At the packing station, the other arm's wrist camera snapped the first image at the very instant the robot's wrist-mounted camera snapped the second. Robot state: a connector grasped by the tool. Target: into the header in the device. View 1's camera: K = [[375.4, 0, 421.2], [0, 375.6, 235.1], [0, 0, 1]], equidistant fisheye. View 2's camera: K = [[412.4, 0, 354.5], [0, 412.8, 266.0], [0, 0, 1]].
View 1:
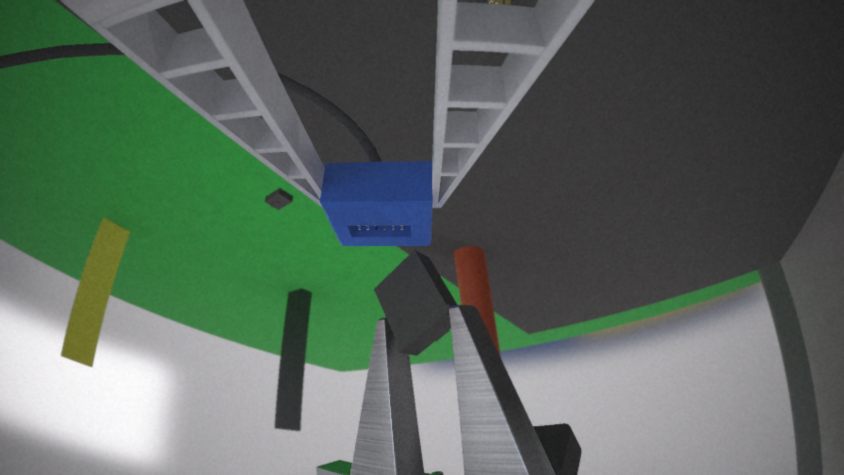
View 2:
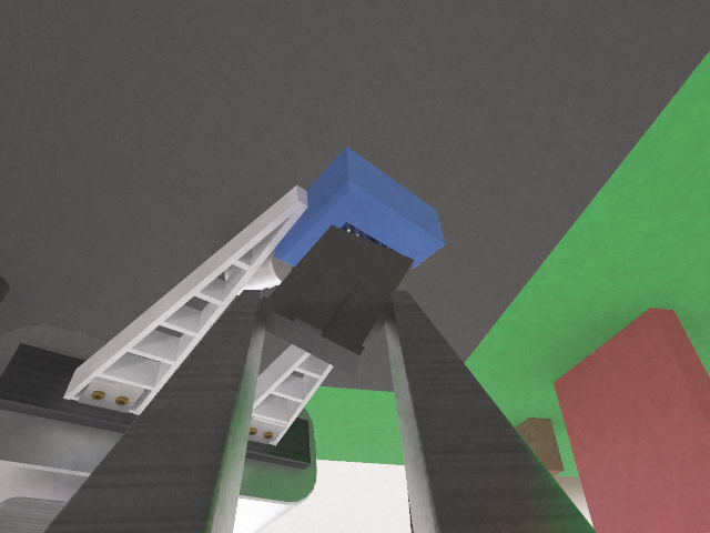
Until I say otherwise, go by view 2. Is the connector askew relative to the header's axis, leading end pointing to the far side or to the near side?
far side
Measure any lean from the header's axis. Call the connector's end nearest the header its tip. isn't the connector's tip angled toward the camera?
no
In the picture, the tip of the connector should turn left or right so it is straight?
left
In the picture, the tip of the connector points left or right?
right
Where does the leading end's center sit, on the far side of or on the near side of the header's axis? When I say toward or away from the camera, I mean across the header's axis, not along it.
near side
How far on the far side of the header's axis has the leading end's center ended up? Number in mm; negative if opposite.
-11
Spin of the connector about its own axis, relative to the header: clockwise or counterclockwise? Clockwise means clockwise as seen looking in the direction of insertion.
counterclockwise
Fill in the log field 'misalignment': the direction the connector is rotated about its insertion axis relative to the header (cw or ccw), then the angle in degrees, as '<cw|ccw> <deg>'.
ccw 36.3
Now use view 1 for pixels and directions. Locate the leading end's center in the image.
(401,272)
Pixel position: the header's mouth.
(379,231)
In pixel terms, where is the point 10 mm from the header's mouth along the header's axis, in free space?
(378,258)
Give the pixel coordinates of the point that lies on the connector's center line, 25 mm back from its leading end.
(430,328)
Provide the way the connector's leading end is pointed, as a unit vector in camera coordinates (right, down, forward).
[-0.39, -0.64, 0.65]
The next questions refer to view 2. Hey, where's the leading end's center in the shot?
(370,253)
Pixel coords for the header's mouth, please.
(366,249)
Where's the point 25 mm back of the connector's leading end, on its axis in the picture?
(313,332)
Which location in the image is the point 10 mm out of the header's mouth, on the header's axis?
(369,277)
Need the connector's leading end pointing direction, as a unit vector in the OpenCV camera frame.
[0.48, -0.64, 0.60]
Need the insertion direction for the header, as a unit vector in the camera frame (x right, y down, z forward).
[-0.04, -0.74, 0.67]
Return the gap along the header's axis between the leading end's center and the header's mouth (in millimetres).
12 mm
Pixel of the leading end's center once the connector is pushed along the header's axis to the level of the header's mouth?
(367,219)
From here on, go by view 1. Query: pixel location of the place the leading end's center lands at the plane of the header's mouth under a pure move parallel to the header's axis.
(401,241)
